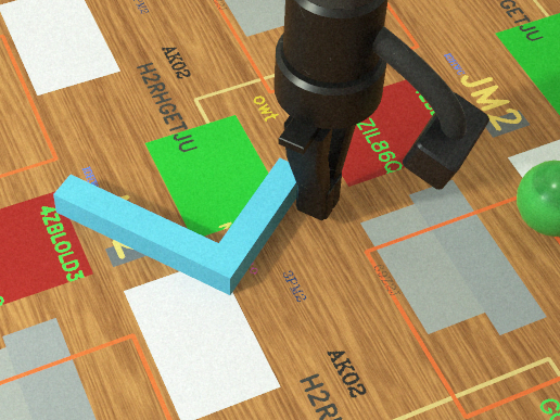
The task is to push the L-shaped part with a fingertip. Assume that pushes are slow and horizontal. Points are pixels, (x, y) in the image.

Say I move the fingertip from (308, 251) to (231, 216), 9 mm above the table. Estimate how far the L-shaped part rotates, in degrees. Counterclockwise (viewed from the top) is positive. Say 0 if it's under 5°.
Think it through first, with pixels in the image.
In the image, it goes mostly left.
The center of mass is at (192, 226).
The push's line passes above the center of mass.
Pushing left, above the center of mass, turns it counterclockwise.
Answer: 8
